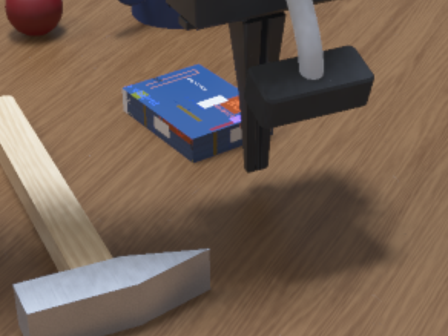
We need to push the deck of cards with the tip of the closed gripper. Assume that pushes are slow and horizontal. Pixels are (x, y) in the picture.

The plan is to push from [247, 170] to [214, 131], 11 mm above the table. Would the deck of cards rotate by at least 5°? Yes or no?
No
